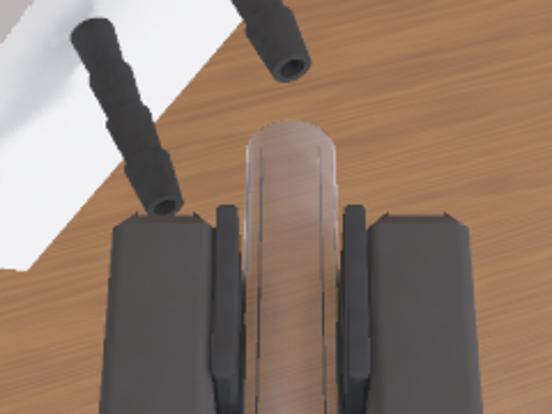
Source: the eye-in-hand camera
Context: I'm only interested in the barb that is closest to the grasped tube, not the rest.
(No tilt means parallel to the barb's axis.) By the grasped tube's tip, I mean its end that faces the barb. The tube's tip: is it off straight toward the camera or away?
Away, by 17°.
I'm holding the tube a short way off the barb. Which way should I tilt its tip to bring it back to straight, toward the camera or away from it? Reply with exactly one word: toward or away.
toward
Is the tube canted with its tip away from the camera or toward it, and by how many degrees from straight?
Tip away from the camera, 17°
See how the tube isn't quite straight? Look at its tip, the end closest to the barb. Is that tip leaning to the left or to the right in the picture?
Right
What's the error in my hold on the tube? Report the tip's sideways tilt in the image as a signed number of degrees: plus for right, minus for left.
18°
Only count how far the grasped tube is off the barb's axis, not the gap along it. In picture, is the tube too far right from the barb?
No
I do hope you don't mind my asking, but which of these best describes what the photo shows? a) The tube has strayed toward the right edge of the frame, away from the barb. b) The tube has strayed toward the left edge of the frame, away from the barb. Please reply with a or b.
b
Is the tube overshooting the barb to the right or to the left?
left
